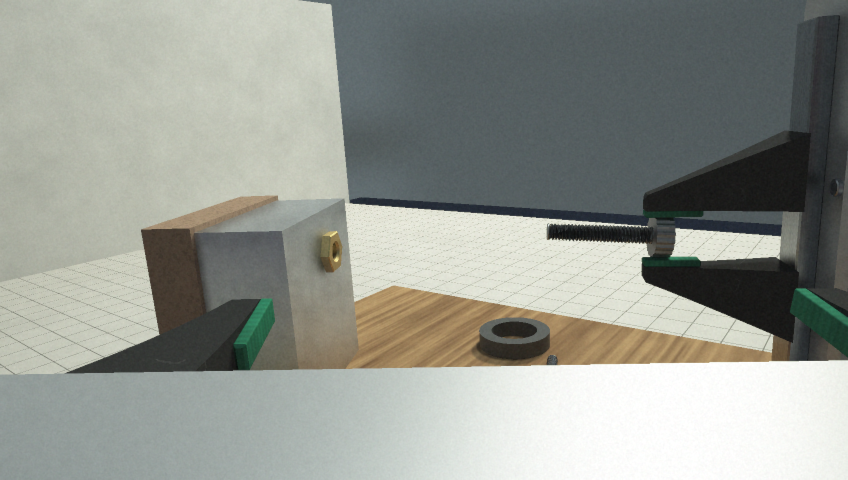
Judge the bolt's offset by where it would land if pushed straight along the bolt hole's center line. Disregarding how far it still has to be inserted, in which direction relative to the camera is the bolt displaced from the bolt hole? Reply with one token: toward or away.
toward
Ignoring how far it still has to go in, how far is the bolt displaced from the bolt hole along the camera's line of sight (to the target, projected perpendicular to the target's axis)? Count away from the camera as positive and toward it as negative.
-7.2 mm
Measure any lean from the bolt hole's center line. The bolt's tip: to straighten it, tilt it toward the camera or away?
Away, by 3°.
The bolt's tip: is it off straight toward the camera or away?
Toward, by 3°.
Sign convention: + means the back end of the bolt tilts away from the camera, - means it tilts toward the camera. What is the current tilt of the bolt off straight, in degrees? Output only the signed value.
+3
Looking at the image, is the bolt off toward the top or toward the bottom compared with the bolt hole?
It's off toward the top of the image.
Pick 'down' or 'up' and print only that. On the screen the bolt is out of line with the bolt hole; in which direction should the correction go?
down
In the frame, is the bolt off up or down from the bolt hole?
up
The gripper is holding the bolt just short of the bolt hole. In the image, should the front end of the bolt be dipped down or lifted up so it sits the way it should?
down
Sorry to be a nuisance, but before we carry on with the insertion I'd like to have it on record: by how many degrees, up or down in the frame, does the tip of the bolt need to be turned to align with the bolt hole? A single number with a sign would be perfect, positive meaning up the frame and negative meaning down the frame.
-3°
